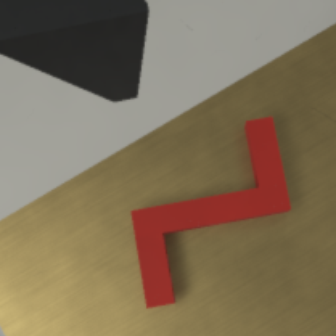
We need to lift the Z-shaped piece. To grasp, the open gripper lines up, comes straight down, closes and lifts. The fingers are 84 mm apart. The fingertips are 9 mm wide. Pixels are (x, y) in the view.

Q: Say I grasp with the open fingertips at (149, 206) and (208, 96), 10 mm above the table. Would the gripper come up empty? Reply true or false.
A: true
